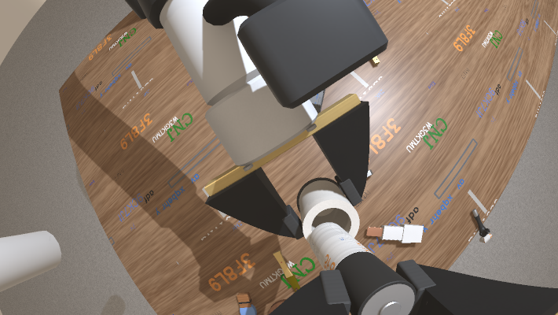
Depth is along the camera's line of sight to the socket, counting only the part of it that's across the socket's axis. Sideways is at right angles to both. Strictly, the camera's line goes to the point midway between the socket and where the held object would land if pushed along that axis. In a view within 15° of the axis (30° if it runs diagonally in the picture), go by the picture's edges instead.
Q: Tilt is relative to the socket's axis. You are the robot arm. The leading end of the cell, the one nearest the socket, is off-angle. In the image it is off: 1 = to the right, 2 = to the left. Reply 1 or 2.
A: 2
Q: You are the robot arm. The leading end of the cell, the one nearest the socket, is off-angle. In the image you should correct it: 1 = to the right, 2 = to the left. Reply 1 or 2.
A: 1
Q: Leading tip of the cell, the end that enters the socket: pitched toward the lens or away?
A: Away
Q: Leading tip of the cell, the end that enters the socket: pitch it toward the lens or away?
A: Toward the lens
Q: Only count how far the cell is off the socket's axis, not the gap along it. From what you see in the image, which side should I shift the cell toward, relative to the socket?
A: The right
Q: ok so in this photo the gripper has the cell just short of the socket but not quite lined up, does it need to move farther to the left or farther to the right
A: farther to the right
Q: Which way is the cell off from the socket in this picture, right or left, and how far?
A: Left, 4.4 mm
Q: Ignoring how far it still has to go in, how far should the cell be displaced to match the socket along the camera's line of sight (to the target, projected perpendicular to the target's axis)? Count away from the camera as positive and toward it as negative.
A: -3.9 mm
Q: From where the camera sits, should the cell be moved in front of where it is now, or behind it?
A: in front
